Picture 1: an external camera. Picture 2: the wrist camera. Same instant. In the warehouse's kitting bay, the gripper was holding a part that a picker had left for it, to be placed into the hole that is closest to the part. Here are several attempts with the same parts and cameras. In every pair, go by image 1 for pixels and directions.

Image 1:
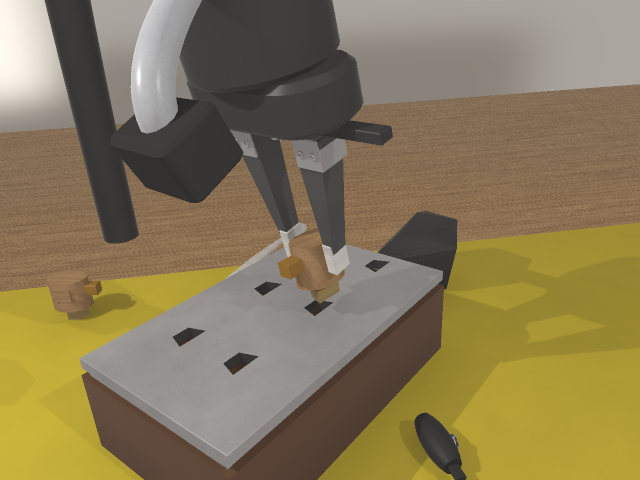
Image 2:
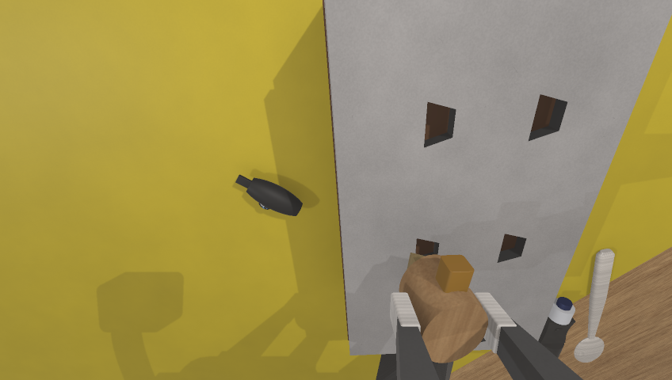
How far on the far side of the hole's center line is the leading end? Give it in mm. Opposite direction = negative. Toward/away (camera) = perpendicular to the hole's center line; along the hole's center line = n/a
-6.5
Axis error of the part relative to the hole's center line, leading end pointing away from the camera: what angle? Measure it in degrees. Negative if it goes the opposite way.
-3.0
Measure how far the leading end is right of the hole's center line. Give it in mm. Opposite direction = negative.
4.8
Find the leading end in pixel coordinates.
(324, 295)
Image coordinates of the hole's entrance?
(317, 306)
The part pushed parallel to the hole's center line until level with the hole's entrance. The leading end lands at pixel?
(324, 311)
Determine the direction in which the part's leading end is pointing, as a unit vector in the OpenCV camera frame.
[0.16, 0.92, 0.36]

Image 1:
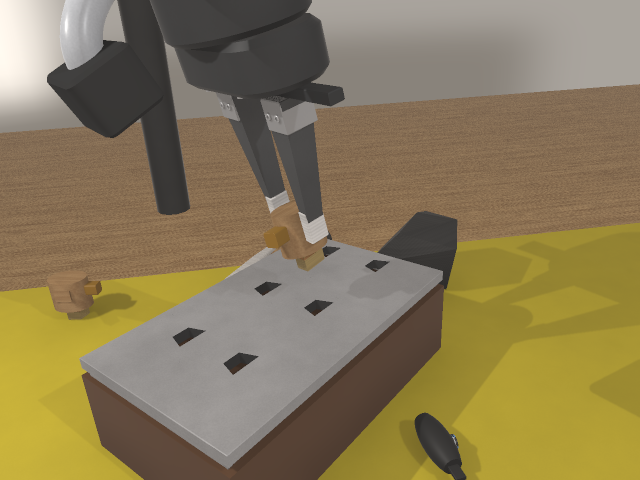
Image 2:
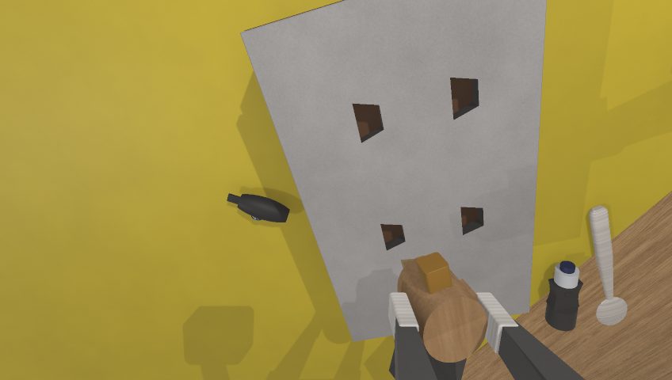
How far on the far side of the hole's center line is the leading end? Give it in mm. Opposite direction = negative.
4.6
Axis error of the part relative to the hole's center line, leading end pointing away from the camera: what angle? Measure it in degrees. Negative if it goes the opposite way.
-4.0
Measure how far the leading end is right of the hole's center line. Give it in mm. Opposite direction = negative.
-2.8
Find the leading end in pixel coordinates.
(310, 264)
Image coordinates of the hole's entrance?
(317, 306)
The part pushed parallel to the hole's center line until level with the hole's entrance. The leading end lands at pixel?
(312, 302)
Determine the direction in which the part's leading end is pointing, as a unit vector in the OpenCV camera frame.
[0.24, 0.91, 0.35]

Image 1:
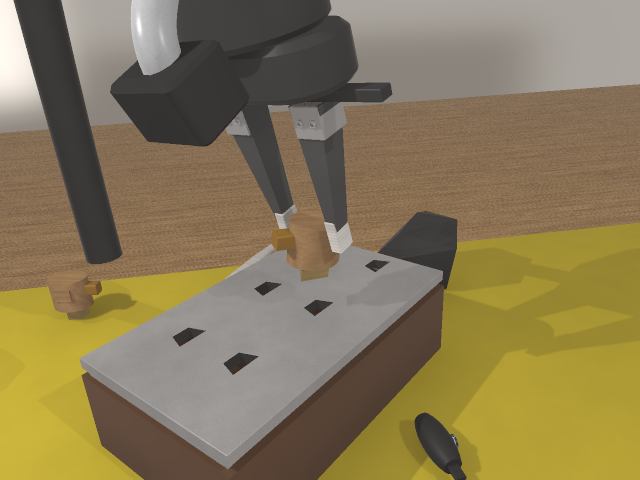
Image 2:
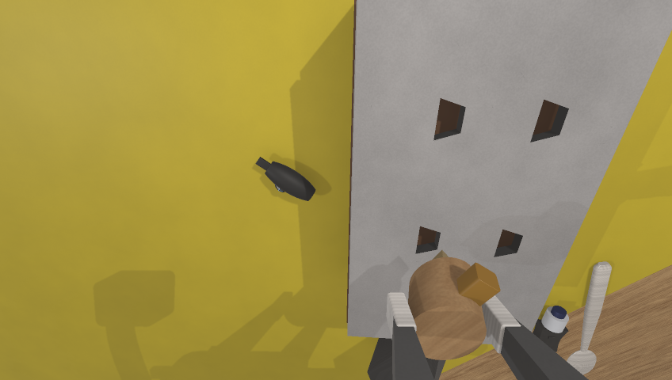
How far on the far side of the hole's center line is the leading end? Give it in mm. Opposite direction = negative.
-2.8
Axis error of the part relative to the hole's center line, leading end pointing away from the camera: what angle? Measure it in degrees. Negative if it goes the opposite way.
6.9
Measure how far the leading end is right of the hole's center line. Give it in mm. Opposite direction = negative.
-2.5
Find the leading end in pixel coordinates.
(311, 274)
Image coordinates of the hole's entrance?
(317, 306)
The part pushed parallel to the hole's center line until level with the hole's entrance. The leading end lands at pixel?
(313, 309)
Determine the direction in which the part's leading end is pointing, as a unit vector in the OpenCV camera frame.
[-0.10, 0.85, 0.51]

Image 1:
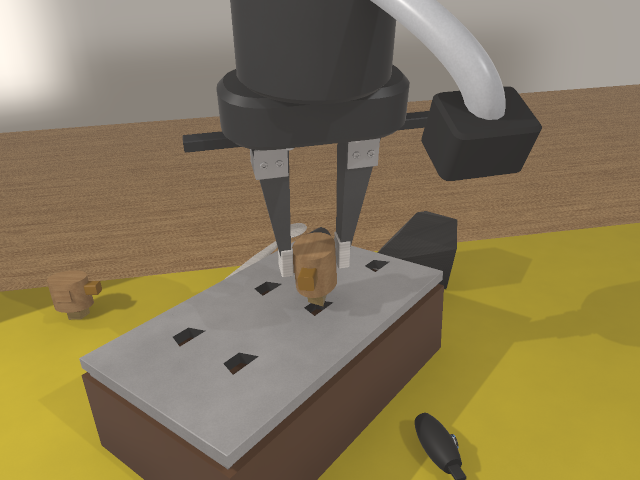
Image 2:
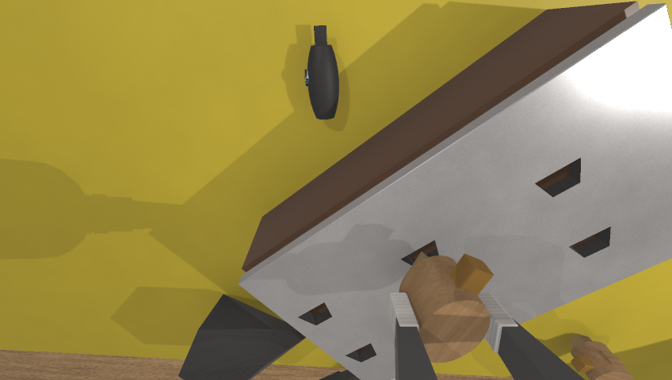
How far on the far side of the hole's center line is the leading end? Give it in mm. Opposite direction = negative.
3.9
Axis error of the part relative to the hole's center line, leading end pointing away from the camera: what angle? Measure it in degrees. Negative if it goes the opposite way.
5.4
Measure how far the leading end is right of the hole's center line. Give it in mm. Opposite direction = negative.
0.9
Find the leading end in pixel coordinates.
(317, 297)
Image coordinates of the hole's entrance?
(317, 306)
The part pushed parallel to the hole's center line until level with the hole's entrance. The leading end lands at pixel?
(318, 303)
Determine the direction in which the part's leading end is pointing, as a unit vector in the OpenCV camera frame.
[0.07, 0.87, 0.50]
